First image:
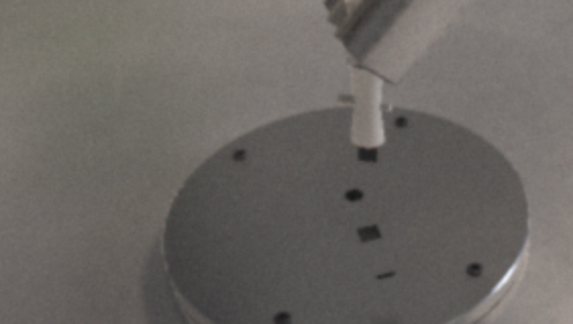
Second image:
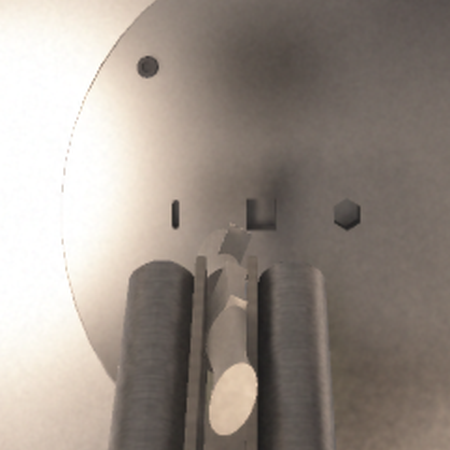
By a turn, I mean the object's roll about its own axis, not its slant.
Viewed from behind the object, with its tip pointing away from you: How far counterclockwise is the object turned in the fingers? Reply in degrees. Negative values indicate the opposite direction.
-24
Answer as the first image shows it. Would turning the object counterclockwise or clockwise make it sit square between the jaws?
Counterclockwise
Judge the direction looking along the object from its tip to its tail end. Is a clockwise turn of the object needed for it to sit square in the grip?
Yes
